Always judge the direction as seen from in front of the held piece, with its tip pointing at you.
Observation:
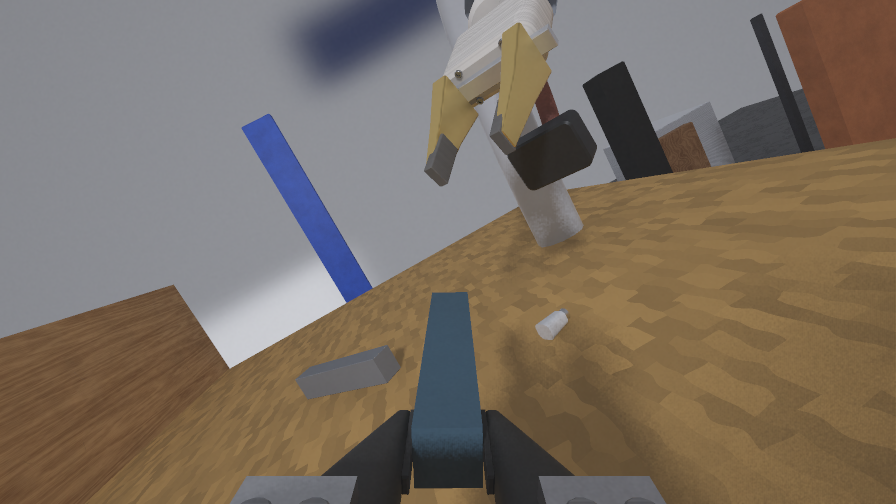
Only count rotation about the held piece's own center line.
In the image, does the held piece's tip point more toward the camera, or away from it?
away
